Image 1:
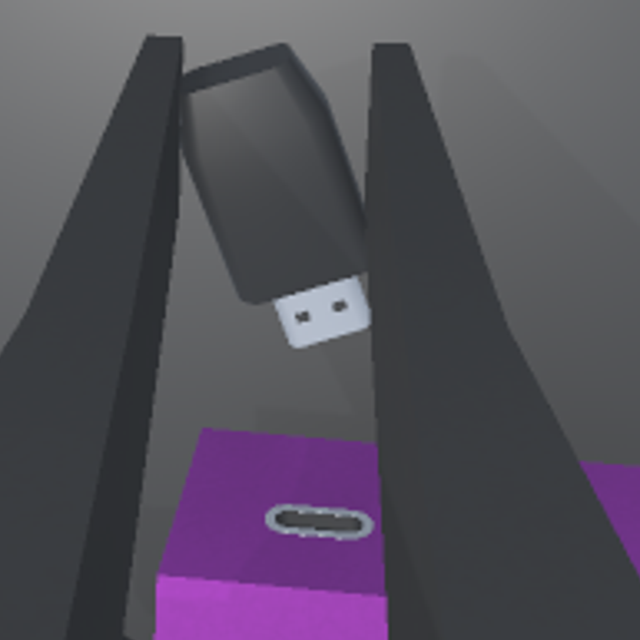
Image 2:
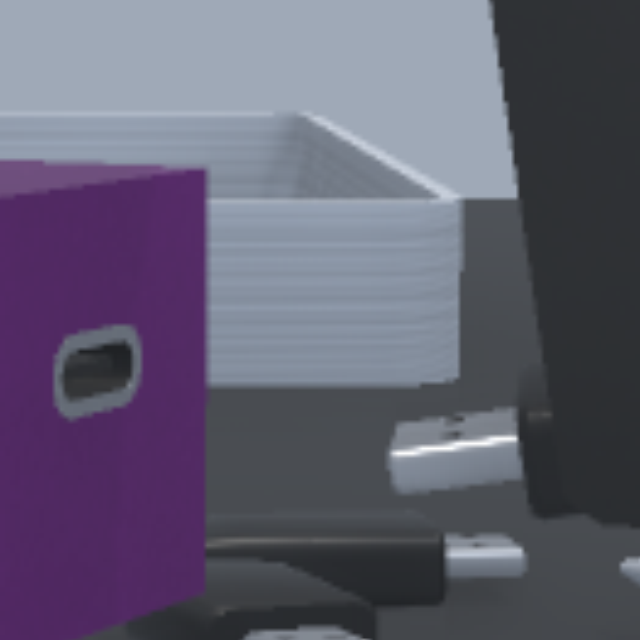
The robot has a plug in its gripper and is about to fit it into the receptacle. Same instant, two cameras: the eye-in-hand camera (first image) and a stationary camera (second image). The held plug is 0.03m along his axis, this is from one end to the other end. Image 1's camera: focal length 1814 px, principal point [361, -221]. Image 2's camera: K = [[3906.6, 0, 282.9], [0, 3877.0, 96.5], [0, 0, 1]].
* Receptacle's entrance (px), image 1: [319, 521]
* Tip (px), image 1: [331, 332]
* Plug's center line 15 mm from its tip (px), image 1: [283, 201]
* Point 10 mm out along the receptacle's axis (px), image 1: [323, 426]
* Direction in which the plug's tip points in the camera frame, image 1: [0.30, 0.91, 0.30]
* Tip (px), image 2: [394, 459]
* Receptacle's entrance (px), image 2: [97, 370]
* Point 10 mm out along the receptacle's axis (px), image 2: [263, 381]
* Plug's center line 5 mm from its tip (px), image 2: [487, 446]
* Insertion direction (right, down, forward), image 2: [-0.91, -0.03, 0.42]
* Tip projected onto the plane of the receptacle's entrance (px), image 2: [97, 437]
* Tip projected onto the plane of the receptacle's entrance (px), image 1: [322, 499]
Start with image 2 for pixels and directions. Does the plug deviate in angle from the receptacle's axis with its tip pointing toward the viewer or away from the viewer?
Toward
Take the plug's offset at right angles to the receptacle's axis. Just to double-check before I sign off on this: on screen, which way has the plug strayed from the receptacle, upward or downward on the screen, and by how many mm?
Downward, 3.7 mm
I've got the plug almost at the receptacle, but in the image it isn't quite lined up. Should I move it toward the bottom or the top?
top
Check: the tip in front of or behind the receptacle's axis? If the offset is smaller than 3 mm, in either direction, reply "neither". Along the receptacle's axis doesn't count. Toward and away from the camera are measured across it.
neither
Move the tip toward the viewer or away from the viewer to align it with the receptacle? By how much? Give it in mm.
Toward, 0.6 mm
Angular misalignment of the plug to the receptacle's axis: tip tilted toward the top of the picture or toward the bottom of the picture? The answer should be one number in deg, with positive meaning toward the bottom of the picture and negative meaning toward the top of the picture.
+12
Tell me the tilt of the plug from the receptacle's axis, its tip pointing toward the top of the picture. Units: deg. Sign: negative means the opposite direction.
-12
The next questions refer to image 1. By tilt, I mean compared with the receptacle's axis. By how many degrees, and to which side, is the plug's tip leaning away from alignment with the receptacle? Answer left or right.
20 degrees, right
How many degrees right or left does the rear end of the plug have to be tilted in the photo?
20° right.
